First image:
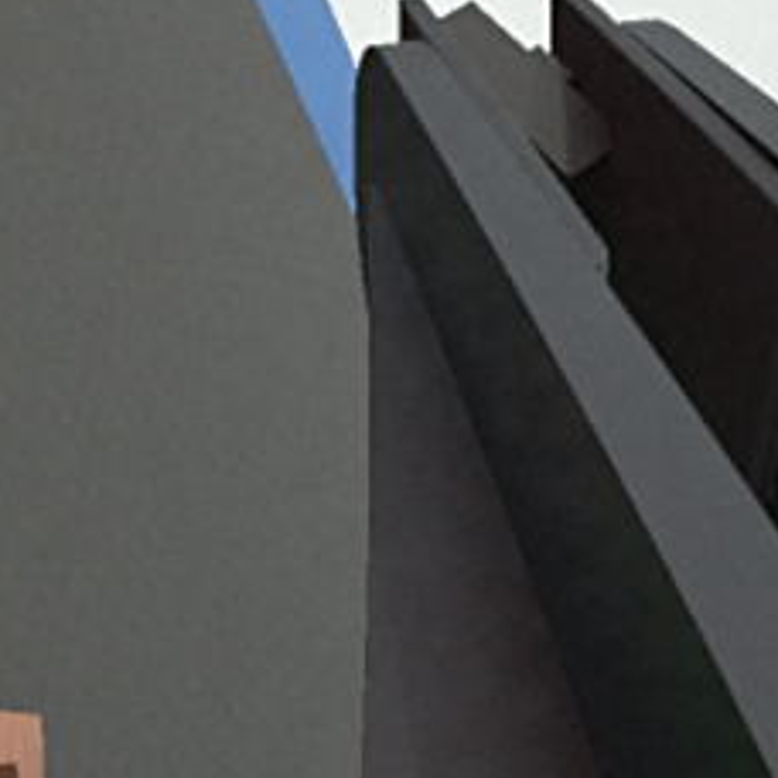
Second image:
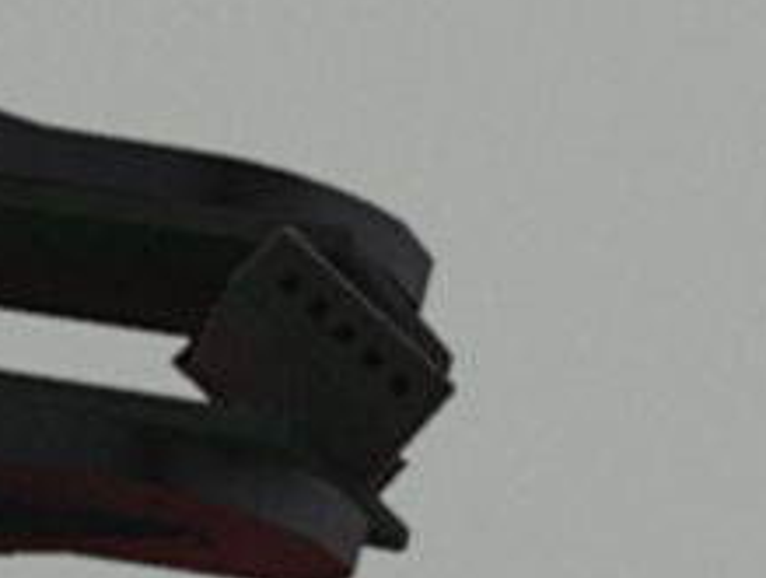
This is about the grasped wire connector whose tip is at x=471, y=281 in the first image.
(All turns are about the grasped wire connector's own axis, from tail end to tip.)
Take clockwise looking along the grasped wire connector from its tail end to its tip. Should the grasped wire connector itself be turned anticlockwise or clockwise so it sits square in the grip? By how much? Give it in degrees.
28° clockwise
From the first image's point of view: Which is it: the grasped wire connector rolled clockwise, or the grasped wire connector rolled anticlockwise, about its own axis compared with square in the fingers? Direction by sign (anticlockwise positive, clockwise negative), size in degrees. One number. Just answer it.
28
